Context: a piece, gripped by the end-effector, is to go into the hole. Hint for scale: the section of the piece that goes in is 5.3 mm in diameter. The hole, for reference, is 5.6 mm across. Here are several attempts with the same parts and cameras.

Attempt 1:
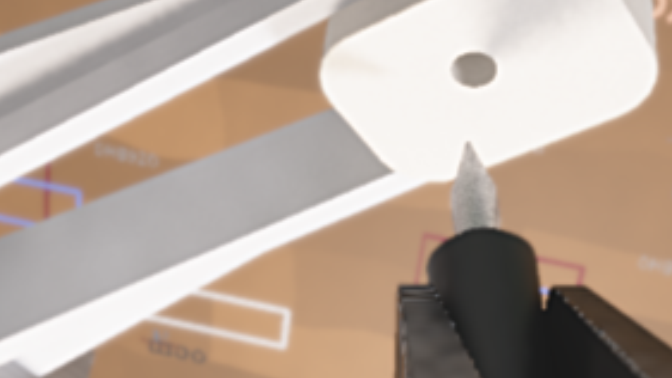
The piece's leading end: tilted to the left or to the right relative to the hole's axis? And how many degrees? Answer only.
Left, 7°

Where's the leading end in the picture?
(468, 143)

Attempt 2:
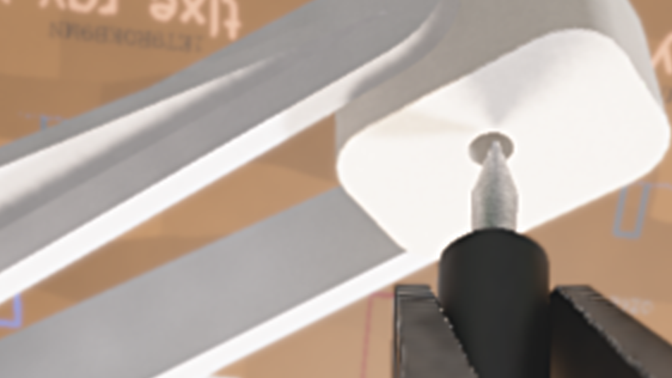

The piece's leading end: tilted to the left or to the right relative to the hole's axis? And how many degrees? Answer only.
Right, 7°

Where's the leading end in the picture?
(495, 143)

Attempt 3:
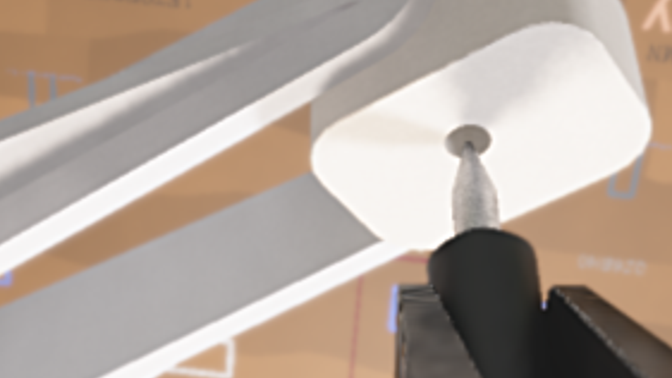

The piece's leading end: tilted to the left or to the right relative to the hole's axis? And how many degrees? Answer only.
0°

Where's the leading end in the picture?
(468, 143)

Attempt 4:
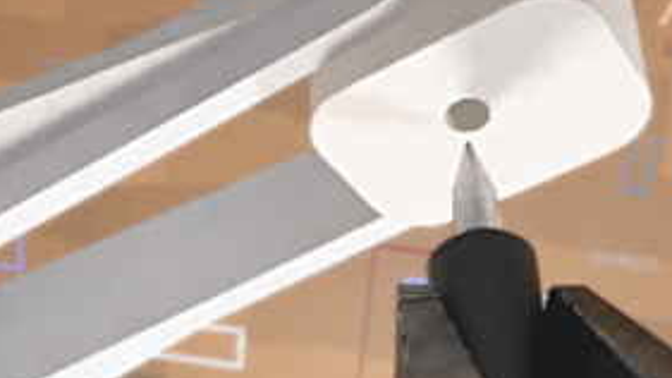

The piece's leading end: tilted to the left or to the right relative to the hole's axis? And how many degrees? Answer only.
Left, 1°

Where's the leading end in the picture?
(468, 143)

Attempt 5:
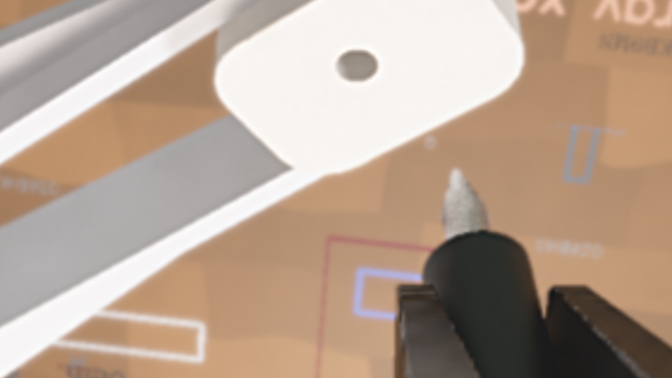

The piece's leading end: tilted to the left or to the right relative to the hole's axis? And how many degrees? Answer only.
Left, 3°

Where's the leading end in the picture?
(455, 171)
